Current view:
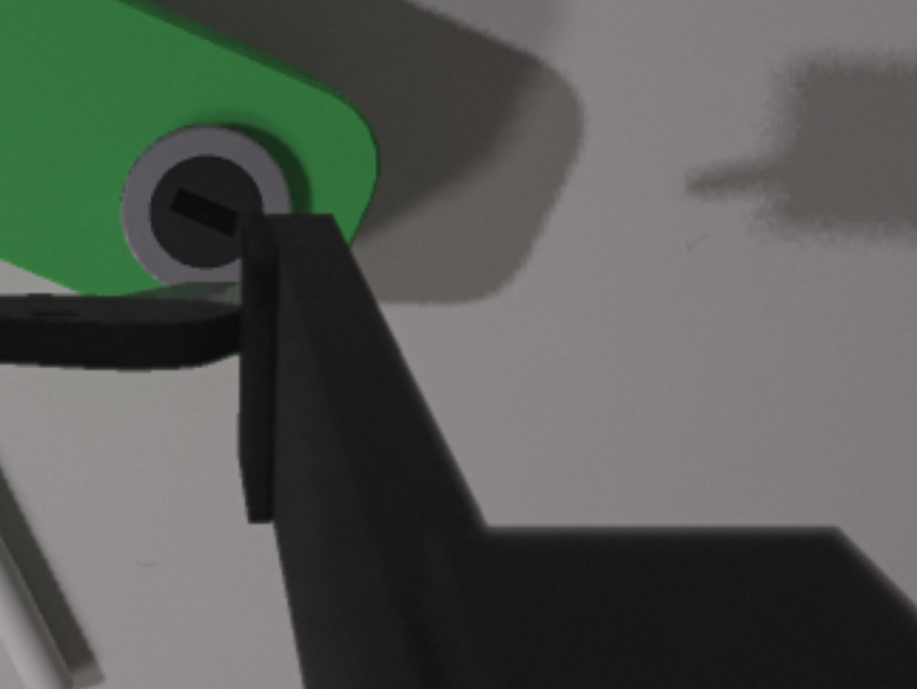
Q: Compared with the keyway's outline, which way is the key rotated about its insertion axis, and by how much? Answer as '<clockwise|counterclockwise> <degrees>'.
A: counterclockwise 23
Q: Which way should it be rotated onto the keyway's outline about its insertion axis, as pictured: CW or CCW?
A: CW
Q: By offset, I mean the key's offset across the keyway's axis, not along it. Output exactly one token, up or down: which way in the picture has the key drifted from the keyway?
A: down
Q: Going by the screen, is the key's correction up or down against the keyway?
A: The correction is up on the screen.
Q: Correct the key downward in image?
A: No
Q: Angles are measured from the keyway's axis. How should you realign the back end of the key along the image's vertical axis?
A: Tilt it down
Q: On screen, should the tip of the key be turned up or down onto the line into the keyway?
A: up
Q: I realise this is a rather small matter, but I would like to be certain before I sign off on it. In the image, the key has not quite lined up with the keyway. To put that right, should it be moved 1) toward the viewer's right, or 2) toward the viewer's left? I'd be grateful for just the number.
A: 2
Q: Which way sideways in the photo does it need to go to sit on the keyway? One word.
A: left
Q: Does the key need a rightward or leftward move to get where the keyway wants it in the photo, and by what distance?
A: Leftward, 1.3 mm
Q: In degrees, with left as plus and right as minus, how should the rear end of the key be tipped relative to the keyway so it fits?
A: -19°
